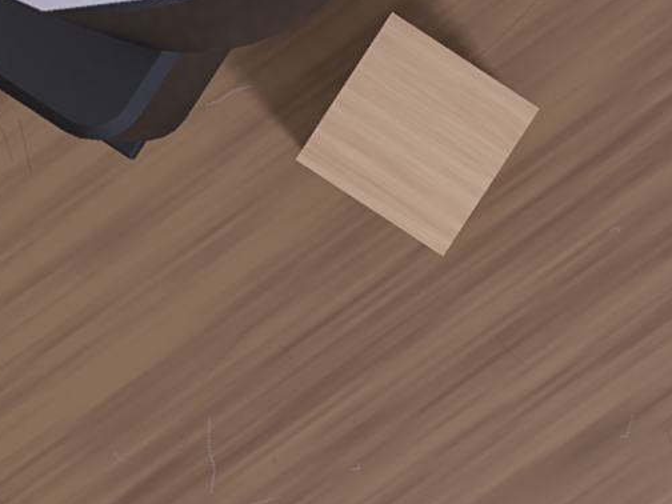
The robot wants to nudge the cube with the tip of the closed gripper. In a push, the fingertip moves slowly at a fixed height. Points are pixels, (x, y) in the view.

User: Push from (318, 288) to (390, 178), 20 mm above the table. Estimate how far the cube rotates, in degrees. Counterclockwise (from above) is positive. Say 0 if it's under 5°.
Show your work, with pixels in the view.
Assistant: In the view, it goes mostly up.
The center of mass is at (416, 134).
The push's line passes through the center of mass.
Pushing up, through the center of mass, slides it with almost no turn.
Answer: 0
